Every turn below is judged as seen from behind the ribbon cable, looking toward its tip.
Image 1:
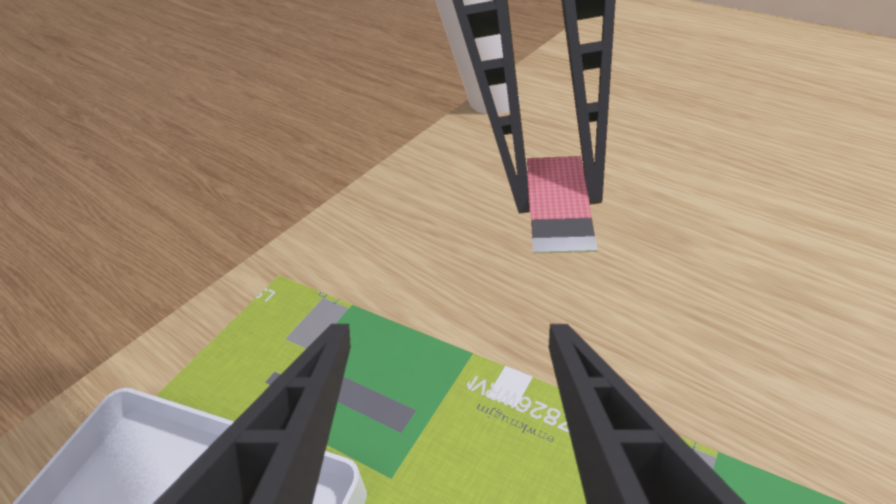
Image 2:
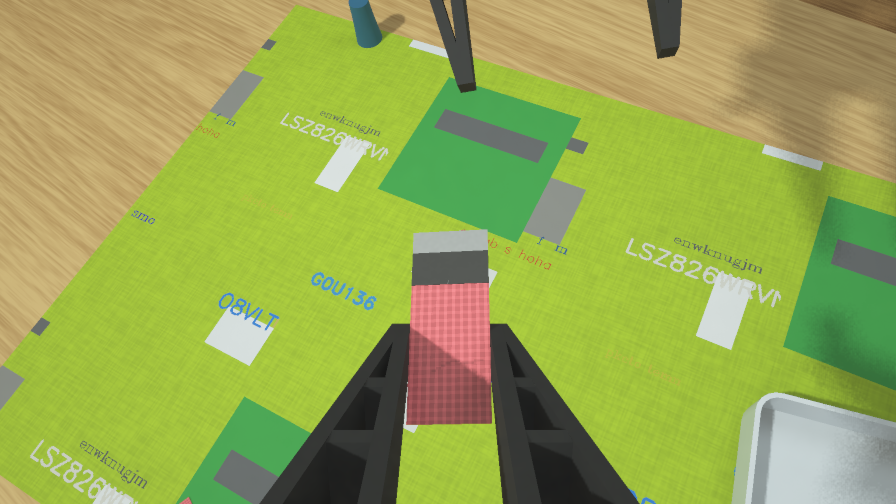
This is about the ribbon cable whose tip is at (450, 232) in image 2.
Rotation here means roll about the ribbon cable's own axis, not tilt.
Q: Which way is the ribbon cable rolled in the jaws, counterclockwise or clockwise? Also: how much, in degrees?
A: Counterclockwise, 7°
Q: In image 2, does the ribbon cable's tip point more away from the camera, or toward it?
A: Away
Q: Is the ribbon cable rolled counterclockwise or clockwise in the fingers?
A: Counterclockwise
